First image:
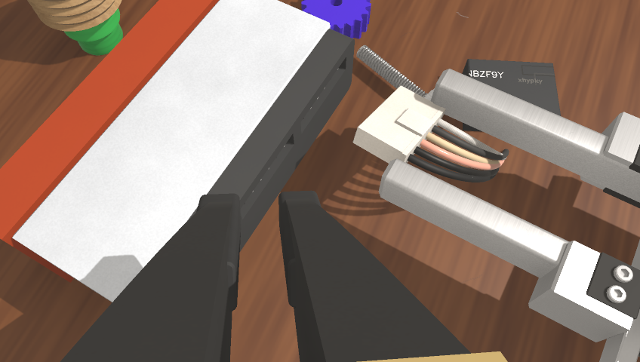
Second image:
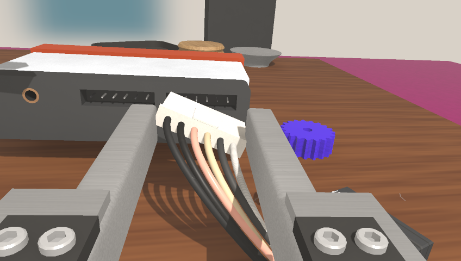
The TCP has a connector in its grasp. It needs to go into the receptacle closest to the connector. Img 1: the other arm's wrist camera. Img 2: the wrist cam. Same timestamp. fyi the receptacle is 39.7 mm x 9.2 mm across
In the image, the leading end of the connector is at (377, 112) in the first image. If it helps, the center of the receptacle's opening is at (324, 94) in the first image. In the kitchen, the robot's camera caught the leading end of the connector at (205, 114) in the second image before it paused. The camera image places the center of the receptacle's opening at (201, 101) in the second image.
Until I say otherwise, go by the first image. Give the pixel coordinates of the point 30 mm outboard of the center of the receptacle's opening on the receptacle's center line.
(385, 123)

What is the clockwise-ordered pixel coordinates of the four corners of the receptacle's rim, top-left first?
(346, 56), (345, 69), (301, 133), (300, 122)

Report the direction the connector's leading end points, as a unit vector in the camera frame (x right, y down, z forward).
[-0.82, -0.51, 0.26]

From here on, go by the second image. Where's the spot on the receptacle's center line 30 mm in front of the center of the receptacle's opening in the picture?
(200, 121)

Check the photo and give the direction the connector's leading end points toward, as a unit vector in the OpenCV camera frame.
[0.01, -0.38, 0.92]

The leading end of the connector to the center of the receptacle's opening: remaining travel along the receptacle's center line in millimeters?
24.8 mm

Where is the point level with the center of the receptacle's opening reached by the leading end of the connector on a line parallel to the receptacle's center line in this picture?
(205, 99)

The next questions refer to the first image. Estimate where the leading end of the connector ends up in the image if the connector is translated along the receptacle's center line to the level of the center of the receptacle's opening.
(326, 88)

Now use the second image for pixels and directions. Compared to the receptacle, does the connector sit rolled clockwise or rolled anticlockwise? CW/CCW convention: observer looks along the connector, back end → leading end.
Clockwise

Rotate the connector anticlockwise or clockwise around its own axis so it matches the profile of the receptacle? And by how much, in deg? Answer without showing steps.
20° anticlockwise

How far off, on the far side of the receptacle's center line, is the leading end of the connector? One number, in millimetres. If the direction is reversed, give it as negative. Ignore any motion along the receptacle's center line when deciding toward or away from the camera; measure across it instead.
-1.6

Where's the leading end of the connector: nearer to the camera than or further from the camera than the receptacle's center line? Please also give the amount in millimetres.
1.6 mm nearer

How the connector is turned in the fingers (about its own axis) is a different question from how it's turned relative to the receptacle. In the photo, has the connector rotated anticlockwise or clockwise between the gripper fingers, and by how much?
It has rotated 20° clockwise between the fingers.

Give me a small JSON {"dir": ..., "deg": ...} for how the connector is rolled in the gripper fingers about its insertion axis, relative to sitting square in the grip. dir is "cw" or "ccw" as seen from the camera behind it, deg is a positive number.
{"dir": "cw", "deg": 20}

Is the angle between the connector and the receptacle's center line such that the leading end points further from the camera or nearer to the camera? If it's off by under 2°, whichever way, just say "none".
none

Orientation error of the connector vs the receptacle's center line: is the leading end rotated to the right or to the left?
Right
